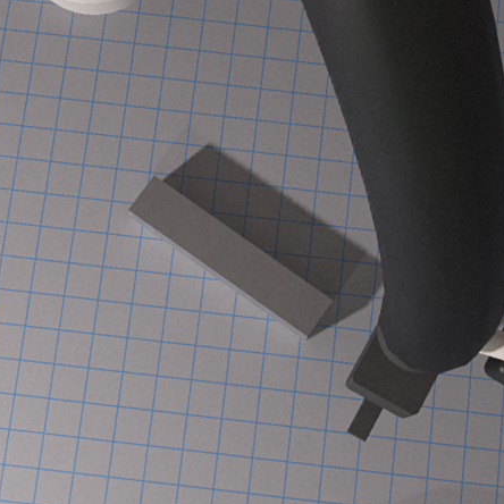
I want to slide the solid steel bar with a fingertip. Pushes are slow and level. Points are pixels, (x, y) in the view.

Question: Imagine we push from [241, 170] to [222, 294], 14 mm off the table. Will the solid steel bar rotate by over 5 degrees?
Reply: Yes
